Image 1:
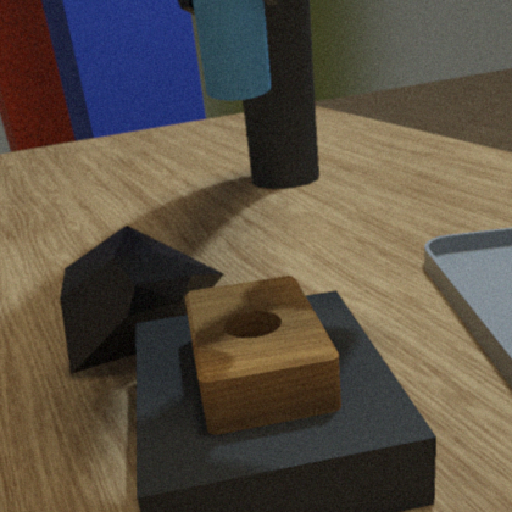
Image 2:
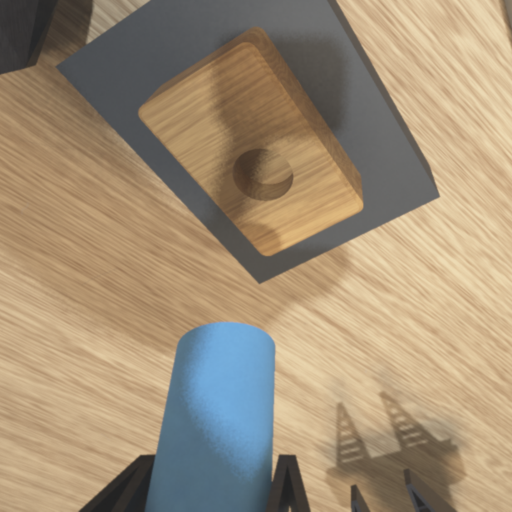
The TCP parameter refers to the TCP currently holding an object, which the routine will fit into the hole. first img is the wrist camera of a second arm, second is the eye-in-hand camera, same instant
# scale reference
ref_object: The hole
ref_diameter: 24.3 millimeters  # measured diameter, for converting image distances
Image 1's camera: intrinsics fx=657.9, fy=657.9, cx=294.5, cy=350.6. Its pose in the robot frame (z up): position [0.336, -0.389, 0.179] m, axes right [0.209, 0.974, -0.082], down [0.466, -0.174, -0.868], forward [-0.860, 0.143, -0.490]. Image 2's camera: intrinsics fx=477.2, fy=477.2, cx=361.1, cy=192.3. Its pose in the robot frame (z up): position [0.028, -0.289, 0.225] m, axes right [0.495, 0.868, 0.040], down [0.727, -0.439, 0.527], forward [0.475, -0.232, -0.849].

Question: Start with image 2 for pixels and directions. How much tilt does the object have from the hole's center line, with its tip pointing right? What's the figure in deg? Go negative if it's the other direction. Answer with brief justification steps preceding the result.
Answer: Tip at (227, 349)
30 mm back along its center line: (211, 492)
If it were straight, that would be at (194, 481)
The difference has a component of 19.9 px right
At about 5.48 px/mm, that's 19.9 / 5.48 = 3.6 mm
Its tail end leans asin(3.6 / 30) = 7° that way, so its tip points left
Answer: -7
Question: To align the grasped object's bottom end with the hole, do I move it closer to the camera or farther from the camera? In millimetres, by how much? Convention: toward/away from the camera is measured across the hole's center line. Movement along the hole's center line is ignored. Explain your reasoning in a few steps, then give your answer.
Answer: Image 2: tip at (227, 349), hole at (262, 175)
Image 1: tip at (238, 88), hole at (252, 324)
Let g be the gap along the axis, d the offset away from image 2's camera, and s the offset to the right in image 2
s ≈ 2.7 mm
In image 2 it looks 41.8 mm out along the axis: 0.51 g + 0.86 d - 0.01 s = 41.8
In image 1 it looks 81.7 mm out along the axis: 0.89 g - 0.33 d - 0.3 s = 81.7
Solving: g = 90.8 mm, d = -5.2 mm
Answer: 5.2 mm farther
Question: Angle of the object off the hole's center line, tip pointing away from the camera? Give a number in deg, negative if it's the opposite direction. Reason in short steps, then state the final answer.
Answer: If it were straight, the object would be seen about 51° from end-on
It's seen about 59° from end-on
Its tail end leans 59 - 51 = 8° farther from the camera, so its tip points closer to the camera
Answer: -8
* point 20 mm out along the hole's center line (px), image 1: (246, 279)
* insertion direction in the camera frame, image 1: [0.08, 0.87, 0.49]
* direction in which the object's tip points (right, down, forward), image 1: [0.06, 0.76, 0.64]
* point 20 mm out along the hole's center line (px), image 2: (255, 202)
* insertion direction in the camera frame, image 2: [-0.04, -0.53, 0.85]
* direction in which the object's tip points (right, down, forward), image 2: [-0.11, -0.66, 0.74]
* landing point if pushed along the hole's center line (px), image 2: (272, 166)
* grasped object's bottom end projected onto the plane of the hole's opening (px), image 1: (265, 320)
